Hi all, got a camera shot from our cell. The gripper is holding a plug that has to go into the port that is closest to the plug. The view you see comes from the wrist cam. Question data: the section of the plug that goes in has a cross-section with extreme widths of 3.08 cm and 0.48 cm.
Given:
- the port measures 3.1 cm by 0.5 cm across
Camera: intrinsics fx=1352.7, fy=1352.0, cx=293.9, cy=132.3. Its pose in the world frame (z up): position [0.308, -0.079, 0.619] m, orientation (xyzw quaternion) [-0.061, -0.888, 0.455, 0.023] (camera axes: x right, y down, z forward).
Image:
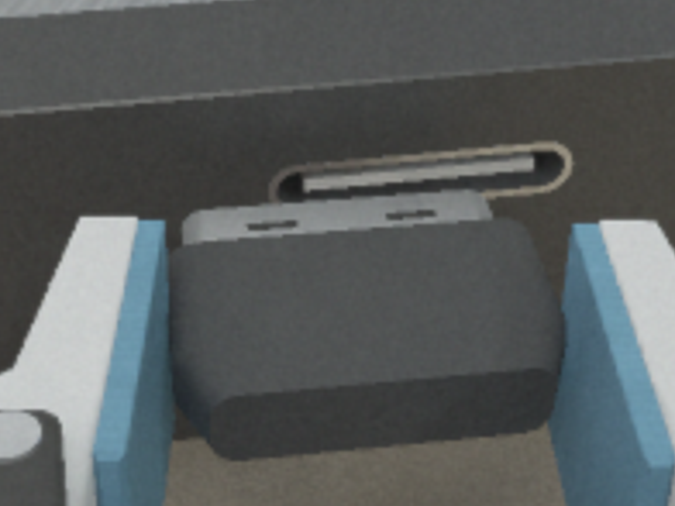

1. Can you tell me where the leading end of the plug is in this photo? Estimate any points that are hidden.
(335, 217)
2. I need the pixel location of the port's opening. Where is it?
(421, 179)
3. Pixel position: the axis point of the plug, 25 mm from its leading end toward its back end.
(382, 402)
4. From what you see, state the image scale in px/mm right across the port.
9.5
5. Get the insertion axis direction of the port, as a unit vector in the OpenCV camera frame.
[-0.13, -0.58, 0.81]
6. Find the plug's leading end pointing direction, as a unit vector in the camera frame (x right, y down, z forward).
[-0.13, -0.58, 0.80]
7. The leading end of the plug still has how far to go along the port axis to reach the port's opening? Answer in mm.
7.1 mm
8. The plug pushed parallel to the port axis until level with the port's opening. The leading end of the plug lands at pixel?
(325, 174)
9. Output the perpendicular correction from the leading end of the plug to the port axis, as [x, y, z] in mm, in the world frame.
[-10.3, 0.0, -1.9]
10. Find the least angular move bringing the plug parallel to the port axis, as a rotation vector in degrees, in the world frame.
[0, 0, 0]
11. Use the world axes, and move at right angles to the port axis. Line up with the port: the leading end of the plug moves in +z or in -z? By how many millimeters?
-z, 1.9 mm
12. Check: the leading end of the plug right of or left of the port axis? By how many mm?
left, 9.6 mm
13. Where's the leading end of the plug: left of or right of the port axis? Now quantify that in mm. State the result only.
left, 9.6 mm
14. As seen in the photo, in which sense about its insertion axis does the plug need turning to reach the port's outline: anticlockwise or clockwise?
anticlockwise
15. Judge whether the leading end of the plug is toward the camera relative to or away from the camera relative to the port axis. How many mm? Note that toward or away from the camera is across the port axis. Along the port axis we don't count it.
toward, 4.3 mm
